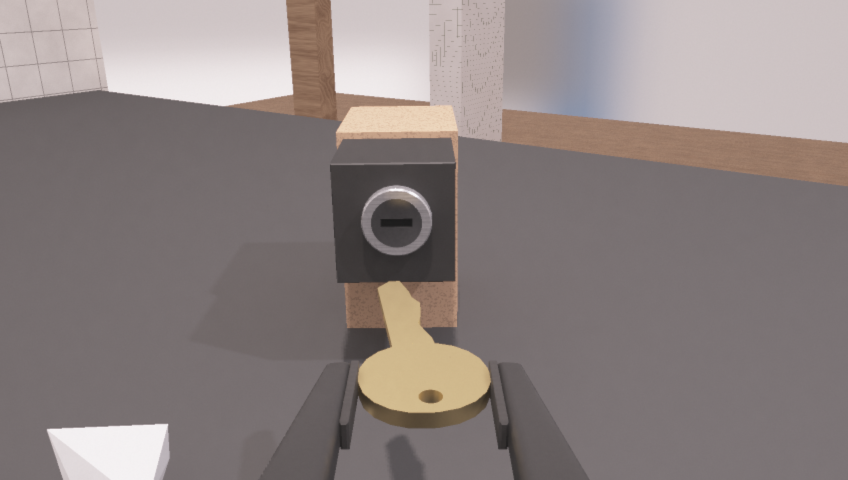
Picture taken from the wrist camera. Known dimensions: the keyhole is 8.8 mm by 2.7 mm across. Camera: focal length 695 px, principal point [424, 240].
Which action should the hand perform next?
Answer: Swing the held key's back end 9° left, pivoting on its tip. Shift the held key 1 mm left and 2 mm toward the camera. Then slide it straight in.
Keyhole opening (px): [396, 223]
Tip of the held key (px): [394, 285]
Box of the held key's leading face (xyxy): [388, 281, 399, 289]
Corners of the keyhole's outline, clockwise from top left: [380, 218], [412, 218], [412, 227], [380, 228]
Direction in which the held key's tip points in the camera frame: [-0.16, -0.34, 0.93]
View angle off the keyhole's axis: 19°
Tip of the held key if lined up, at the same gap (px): [390, 275]
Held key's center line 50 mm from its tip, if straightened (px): [381, 413]
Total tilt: 9°
